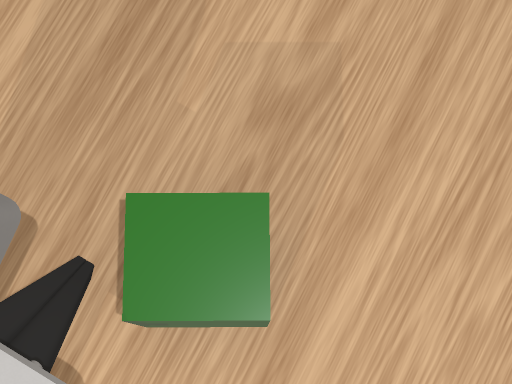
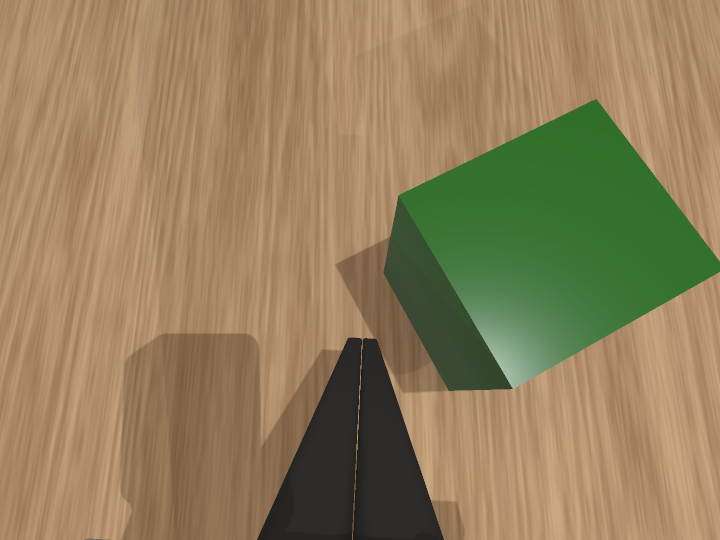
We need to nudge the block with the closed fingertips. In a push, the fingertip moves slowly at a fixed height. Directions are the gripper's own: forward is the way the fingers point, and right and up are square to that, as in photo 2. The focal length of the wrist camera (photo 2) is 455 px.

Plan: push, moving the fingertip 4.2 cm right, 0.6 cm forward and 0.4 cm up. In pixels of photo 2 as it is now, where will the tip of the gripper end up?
(505, 332)

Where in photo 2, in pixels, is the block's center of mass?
(509, 271)

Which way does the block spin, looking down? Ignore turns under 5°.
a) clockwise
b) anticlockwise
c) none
b
